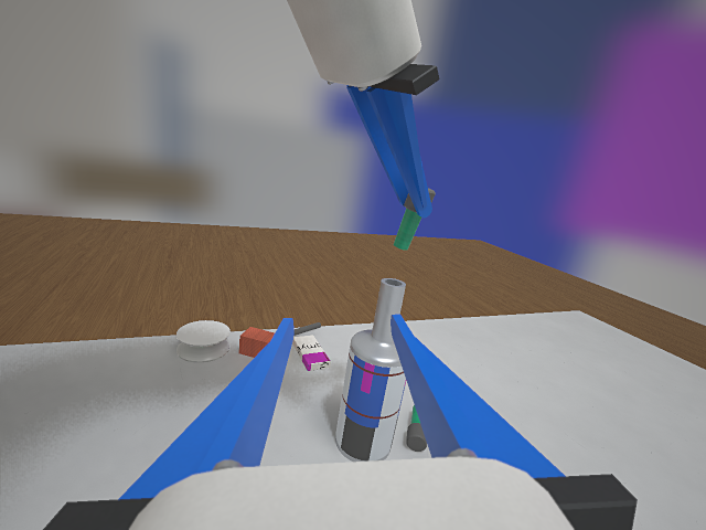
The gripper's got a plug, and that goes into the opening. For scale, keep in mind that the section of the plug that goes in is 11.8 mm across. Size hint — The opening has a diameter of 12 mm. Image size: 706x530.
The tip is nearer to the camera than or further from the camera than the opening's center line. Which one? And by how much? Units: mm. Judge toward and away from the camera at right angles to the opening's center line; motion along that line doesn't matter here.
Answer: Unclear from this view: somewhere between 4.0 mm further and 14.0 mm further. A closer look or another angle would help.
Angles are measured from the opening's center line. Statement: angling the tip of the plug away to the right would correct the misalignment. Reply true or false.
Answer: true
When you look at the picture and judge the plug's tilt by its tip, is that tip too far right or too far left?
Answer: The tip is too far left.
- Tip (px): [400, 246]
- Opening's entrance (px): [393, 282]
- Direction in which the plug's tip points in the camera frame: [-0.31, 0.88, 0.37]
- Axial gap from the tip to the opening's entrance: 24.6 mm
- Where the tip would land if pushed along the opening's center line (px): [394, 279]
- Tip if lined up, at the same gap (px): [399, 248]
